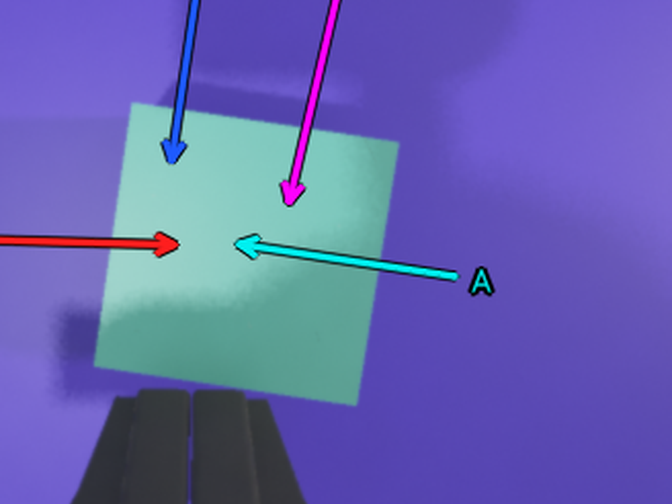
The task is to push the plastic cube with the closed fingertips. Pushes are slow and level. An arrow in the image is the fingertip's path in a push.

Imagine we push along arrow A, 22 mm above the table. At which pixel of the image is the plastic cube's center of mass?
(237, 241)

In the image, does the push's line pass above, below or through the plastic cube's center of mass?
Through it

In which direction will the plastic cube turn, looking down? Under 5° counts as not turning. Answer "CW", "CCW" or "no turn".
no turn
